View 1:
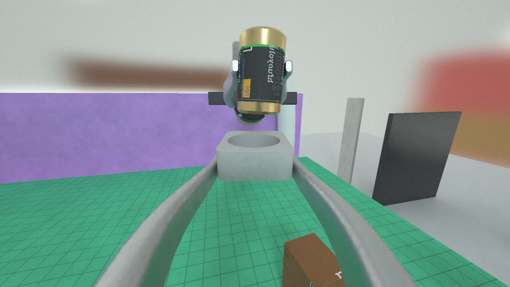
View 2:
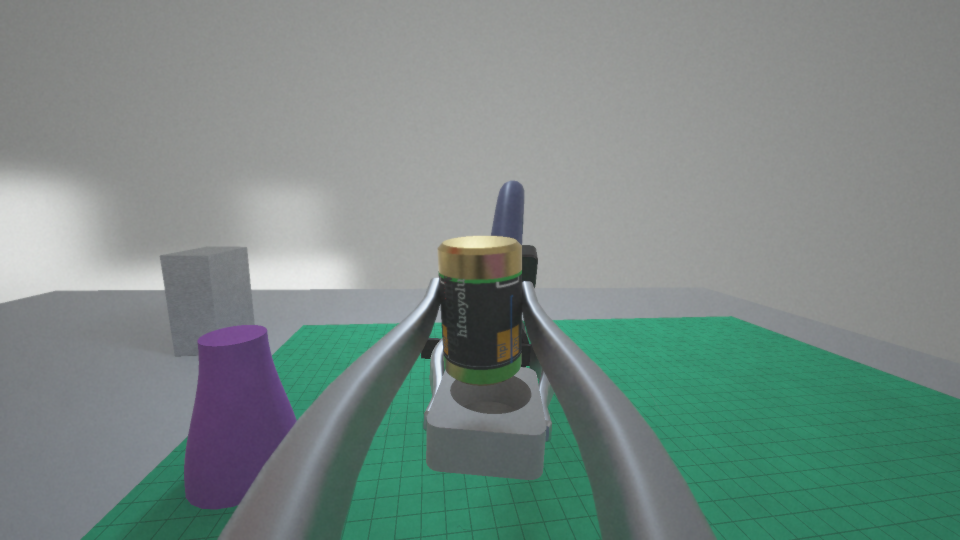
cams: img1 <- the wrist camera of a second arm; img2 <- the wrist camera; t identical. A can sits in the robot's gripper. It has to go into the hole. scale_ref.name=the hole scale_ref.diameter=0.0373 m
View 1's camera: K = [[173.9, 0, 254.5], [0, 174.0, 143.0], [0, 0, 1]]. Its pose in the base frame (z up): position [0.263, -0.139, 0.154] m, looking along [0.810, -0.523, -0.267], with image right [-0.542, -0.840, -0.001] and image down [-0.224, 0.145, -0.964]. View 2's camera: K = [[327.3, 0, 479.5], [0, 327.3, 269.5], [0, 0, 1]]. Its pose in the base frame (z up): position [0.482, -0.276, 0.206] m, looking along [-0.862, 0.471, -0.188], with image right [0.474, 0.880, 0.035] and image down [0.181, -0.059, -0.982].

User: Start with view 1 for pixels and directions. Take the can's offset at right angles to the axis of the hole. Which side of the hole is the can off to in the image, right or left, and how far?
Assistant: Right, 3.4 mm
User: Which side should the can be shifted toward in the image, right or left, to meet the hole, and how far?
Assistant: Left, 3.4 mm
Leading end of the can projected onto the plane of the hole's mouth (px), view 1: x=258, y=135
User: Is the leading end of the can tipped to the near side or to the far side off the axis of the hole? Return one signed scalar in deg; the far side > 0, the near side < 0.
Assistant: -4.7
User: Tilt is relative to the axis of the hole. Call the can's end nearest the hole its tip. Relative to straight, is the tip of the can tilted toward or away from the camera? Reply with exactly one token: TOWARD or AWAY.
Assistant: TOWARD
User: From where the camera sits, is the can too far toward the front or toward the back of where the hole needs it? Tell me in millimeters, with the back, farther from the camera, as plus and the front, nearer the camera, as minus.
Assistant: +11.8 mm
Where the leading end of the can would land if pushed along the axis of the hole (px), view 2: x=481, y=403
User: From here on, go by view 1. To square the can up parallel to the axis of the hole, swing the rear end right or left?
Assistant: Left
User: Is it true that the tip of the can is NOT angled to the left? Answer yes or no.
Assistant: no
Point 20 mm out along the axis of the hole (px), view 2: x=492, y=348
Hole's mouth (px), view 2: x=490, y=389
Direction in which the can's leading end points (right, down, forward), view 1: [-0.05, 0.98, 0.21]
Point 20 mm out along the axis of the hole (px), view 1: x=253, y=111
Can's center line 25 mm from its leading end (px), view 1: x=260, y=78
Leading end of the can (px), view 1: x=258, y=113
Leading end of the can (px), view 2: x=482, y=366
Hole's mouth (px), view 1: x=253, y=139
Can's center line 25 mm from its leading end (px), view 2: x=481, y=310
